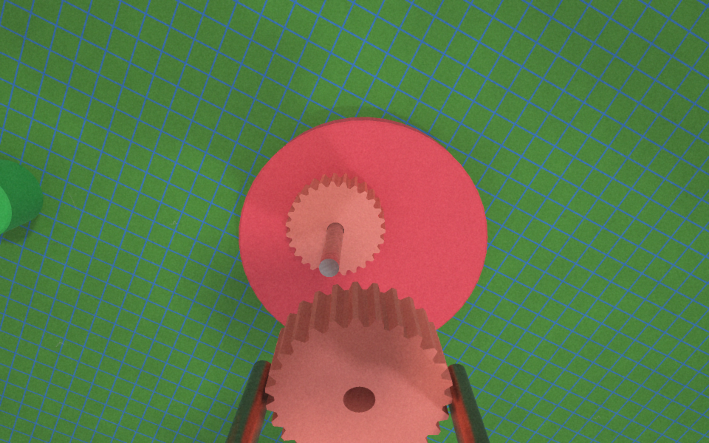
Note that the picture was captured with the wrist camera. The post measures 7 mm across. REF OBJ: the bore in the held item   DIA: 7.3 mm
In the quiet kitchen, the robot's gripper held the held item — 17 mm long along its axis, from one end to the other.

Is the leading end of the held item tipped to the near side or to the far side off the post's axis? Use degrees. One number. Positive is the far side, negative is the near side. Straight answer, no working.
-1
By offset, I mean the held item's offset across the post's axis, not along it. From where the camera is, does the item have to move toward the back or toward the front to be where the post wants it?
front
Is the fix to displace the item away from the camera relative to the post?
No
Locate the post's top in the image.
(329, 267)
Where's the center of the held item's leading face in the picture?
(358, 354)
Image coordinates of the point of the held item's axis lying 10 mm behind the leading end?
(358, 380)
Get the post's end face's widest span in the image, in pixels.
20
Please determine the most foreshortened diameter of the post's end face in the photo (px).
18
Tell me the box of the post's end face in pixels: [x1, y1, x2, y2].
[319, 258, 339, 277]
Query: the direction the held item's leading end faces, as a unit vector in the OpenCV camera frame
[-0.01, -0.35, 0.94]
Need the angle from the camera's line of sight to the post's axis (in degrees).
25
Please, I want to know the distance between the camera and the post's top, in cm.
15.7 cm
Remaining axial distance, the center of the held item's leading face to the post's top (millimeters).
42.2 mm
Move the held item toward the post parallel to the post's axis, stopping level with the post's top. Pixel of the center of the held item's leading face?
(359, 282)
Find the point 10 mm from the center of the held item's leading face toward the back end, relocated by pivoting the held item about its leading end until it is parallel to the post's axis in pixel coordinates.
(358, 379)
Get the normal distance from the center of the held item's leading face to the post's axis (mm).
11.9
